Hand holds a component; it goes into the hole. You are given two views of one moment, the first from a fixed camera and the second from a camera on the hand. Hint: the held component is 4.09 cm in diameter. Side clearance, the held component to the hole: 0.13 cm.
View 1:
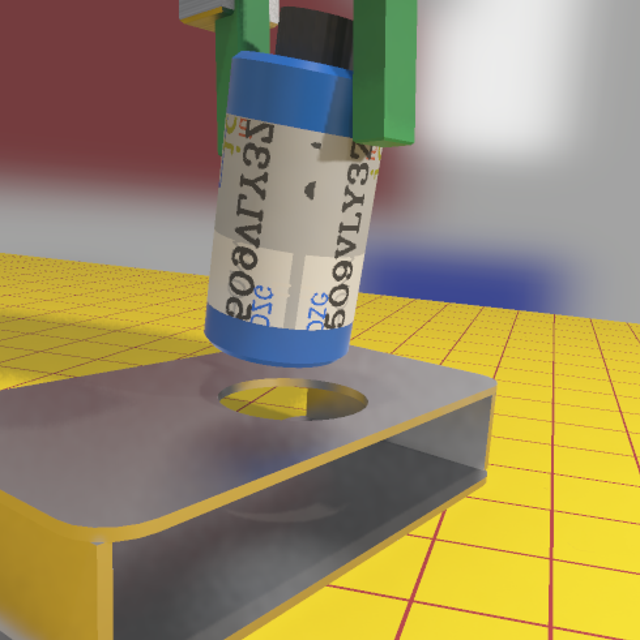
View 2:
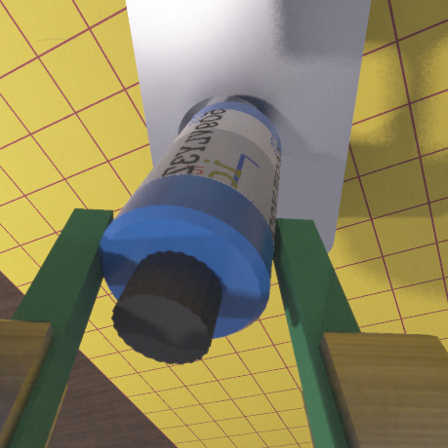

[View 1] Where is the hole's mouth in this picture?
(294, 397)

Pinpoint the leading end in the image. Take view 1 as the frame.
(276, 344)

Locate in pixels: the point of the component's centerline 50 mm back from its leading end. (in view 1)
(300, 168)

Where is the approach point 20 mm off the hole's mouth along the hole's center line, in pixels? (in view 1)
(297, 330)

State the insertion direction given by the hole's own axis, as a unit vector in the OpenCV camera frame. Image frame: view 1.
[-0.08, 0.97, 0.21]

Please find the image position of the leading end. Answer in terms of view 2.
(231, 148)

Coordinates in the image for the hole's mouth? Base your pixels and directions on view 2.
(224, 141)

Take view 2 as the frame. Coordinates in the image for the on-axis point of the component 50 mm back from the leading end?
(204, 218)

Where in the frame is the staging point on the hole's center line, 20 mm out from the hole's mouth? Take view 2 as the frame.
(221, 161)

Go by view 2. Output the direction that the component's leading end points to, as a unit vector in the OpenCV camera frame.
[0.21, -0.48, 0.85]

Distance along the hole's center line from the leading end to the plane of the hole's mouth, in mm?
15.7 mm

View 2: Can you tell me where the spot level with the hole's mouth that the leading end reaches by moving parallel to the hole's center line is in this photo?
(232, 133)

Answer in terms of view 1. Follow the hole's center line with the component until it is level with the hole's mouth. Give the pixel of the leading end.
(274, 397)

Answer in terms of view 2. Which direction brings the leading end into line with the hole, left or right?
Left

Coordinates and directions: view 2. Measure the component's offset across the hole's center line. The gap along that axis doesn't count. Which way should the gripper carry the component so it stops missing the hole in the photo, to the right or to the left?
It should carry it to the left.

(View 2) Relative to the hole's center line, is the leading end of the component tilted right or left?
Right

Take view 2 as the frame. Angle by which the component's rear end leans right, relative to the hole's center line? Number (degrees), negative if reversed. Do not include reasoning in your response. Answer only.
-8

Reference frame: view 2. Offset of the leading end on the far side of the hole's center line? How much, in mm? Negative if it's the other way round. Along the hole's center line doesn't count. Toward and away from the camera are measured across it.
-4.5

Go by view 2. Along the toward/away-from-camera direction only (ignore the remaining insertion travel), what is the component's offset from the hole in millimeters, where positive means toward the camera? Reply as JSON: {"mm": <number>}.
{"mm": 4.5}
